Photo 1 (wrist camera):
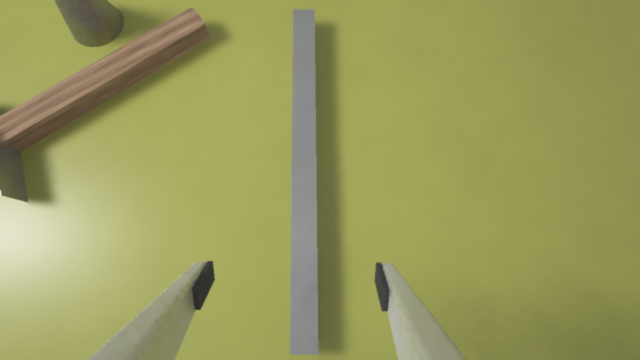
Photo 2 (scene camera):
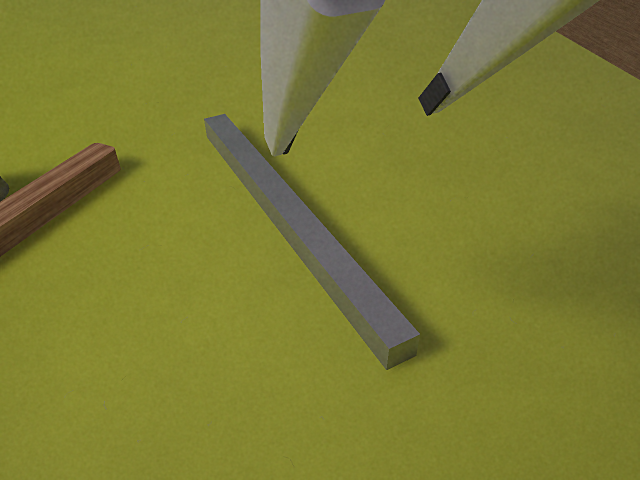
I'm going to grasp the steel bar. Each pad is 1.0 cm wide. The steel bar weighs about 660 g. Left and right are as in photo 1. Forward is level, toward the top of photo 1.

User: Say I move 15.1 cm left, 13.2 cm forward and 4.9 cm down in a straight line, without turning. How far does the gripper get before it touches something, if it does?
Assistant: All the way
